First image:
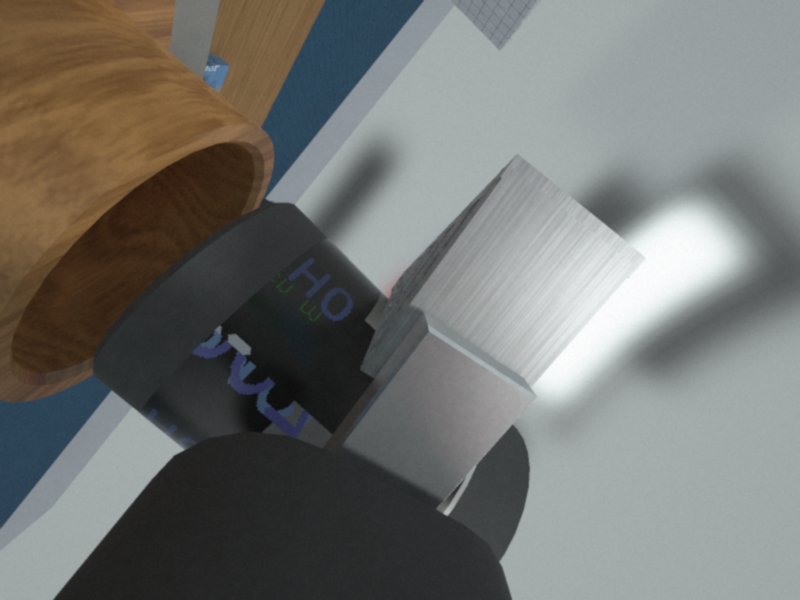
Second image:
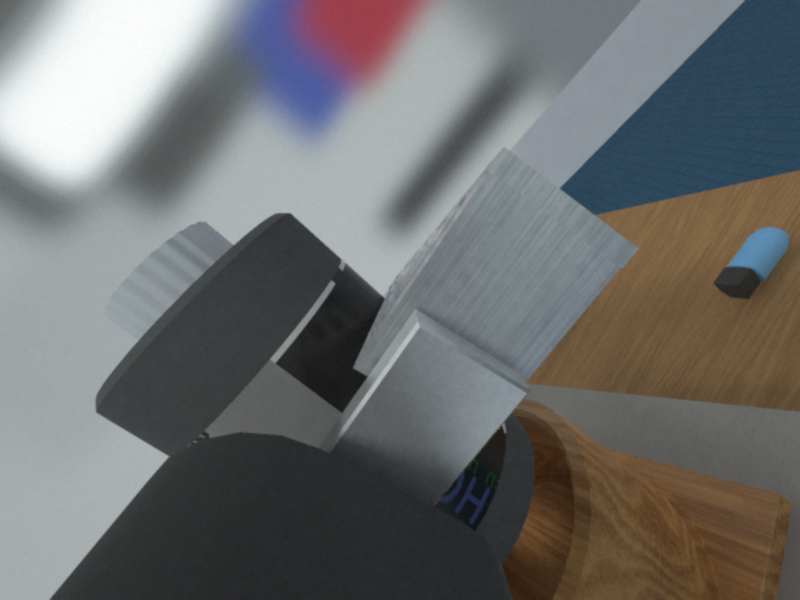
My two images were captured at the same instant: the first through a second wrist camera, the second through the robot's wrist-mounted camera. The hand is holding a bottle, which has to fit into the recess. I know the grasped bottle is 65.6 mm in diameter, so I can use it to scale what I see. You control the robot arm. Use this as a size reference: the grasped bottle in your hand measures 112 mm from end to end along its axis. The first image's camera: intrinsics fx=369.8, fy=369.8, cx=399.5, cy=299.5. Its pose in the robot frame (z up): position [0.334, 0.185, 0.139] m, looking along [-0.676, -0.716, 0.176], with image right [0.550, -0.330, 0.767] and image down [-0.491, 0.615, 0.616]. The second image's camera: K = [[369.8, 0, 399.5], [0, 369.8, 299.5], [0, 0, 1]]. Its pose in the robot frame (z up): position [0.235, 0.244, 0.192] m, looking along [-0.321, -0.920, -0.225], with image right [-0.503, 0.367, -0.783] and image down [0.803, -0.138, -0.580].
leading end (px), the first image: [205, 282]
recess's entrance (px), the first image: [168, 262]
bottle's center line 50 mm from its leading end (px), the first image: [335, 400]
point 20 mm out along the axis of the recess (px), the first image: [232, 308]
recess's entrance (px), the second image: [476, 511]
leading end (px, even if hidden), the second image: [453, 490]
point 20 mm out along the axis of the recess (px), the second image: [430, 483]
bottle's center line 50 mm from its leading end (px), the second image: [342, 406]
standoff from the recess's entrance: 9.4 mm
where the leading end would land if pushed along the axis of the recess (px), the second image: [473, 503]
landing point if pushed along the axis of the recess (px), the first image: [175, 260]
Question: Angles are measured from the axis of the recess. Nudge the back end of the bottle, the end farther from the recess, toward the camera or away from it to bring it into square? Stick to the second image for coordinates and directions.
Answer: Away from it
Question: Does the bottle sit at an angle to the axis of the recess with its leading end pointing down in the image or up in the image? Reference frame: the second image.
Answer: down
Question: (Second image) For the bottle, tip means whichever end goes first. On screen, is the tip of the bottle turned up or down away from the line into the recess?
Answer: down
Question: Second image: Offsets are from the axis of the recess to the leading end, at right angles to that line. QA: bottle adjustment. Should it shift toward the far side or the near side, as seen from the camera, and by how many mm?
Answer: Near side, 2.7 mm
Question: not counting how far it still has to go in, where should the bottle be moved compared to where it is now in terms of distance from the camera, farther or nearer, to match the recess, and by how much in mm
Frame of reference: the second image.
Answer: nearer, 2.7 mm
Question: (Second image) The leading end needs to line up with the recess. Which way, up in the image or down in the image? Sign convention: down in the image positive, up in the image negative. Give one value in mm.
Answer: 1.8
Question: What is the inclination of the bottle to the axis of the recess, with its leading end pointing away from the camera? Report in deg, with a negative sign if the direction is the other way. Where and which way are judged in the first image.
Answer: -1
